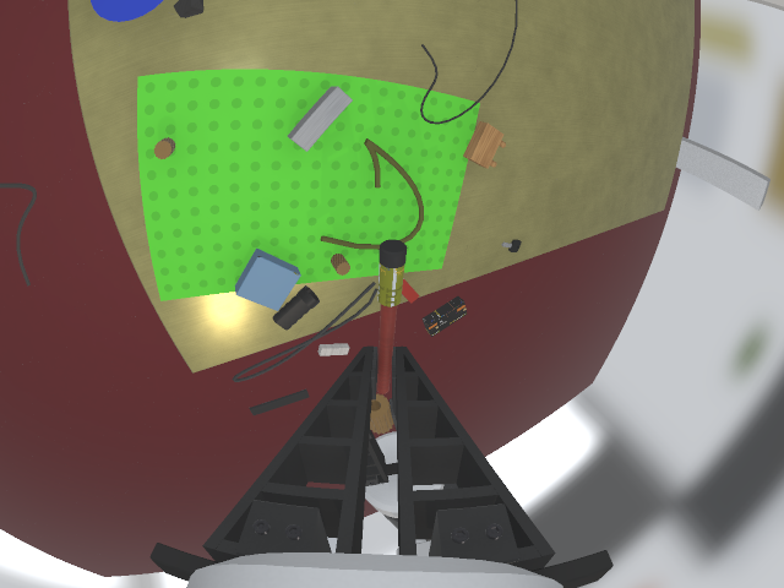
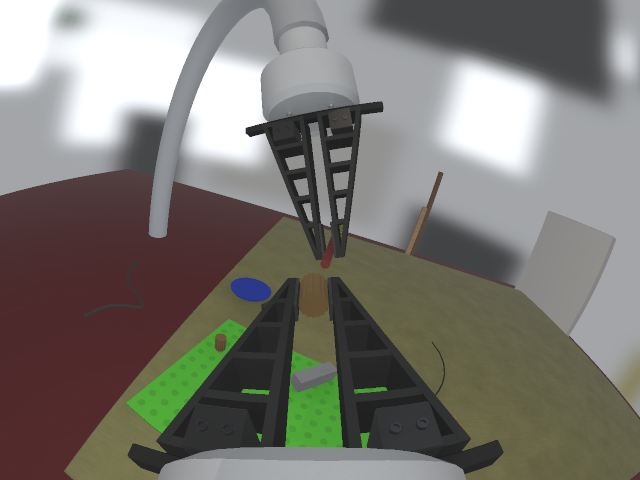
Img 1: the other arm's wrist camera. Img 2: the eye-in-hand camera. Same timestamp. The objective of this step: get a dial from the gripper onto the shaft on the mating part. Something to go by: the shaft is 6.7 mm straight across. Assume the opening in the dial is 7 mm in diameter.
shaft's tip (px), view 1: (382, 388)
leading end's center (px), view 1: (375, 405)
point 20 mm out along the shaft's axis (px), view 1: (381, 407)
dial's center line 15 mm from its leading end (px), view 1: (379, 416)
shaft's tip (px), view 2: (325, 264)
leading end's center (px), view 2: (313, 284)
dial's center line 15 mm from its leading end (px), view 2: (313, 297)
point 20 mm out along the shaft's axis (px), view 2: (319, 278)
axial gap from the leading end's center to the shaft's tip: 22.6 mm
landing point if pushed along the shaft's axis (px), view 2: (320, 267)
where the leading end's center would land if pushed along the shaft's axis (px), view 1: (375, 384)
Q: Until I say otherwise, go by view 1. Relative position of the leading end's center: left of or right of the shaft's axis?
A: left
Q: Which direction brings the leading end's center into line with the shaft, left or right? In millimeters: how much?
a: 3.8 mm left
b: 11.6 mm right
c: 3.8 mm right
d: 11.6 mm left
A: c
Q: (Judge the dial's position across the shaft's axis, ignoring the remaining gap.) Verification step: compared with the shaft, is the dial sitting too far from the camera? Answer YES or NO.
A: YES
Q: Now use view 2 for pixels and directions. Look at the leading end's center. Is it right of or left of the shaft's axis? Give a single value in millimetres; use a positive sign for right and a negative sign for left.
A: -2.1
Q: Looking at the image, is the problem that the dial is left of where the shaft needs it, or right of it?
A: It's left of it.
